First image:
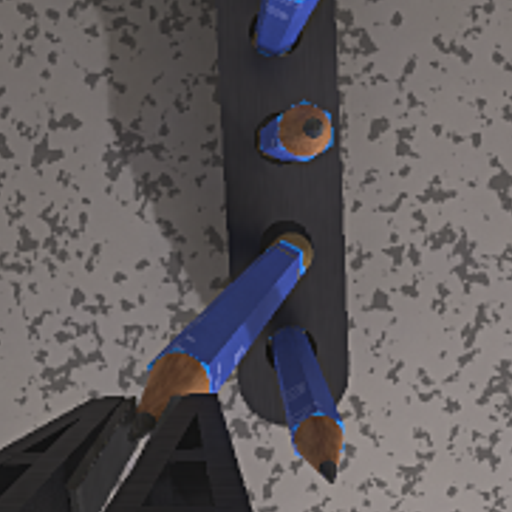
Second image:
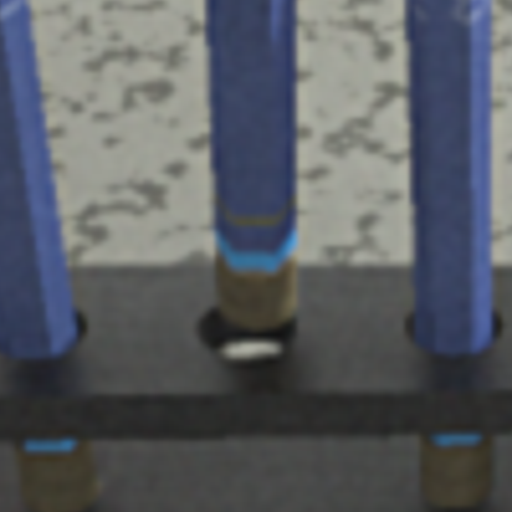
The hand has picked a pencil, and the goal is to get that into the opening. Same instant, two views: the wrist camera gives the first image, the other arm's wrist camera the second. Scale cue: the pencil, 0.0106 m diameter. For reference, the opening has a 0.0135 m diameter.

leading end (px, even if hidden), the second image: (256, 304)
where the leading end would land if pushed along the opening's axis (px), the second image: (258, 321)
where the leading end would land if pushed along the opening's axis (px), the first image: (291, 251)
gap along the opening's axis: 2.8 mm
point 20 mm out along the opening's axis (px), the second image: (236, 201)
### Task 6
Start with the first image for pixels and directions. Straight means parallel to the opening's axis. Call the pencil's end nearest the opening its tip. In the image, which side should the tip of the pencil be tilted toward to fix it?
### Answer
Left
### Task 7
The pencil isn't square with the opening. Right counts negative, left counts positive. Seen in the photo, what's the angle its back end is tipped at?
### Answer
13°
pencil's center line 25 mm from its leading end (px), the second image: (254, 174)
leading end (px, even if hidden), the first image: (292, 252)
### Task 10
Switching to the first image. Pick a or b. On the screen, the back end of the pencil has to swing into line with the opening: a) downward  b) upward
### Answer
b
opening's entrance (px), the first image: (286, 246)
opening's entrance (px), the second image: (247, 327)
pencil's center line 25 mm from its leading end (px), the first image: (274, 273)
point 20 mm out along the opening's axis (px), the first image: (291, 255)
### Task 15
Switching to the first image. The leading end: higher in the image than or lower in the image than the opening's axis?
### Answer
lower
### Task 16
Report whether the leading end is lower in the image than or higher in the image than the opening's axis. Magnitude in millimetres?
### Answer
1.4 mm lower
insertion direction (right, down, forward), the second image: [-0.08, 0.75, 0.65]
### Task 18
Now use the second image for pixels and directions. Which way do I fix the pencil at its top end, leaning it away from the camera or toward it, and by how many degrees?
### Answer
Away from the camera, 14°
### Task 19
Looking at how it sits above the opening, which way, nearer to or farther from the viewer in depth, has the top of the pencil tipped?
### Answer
Toward the viewer
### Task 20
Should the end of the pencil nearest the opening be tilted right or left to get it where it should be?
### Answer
right
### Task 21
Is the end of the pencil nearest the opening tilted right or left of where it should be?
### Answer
left
